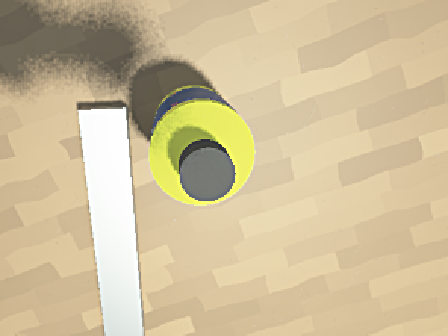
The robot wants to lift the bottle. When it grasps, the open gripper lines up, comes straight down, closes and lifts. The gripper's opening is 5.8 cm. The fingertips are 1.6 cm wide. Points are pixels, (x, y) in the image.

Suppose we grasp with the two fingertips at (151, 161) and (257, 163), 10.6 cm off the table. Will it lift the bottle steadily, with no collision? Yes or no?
Yes
